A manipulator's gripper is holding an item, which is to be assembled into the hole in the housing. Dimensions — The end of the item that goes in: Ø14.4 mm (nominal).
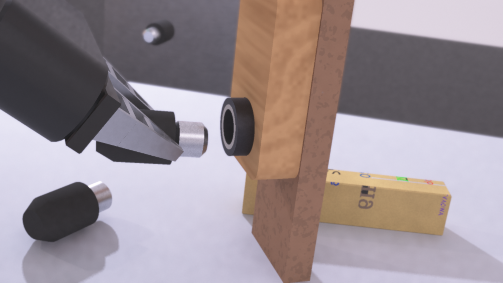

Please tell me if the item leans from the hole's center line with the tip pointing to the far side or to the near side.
near side

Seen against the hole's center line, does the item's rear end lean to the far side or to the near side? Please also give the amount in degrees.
far side, 4 degrees

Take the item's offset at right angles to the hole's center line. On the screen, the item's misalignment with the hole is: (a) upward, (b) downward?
(b) downward

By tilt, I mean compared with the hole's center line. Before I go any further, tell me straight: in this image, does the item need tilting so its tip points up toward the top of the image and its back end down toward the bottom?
Yes

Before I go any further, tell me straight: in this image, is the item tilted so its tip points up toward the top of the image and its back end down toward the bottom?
No
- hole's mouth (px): (228,126)
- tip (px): (205,140)
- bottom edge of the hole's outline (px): (228,144)
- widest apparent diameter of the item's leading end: 25 px
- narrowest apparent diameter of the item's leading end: 5 px
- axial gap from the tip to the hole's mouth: 10.3 mm
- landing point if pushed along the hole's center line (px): (229,139)
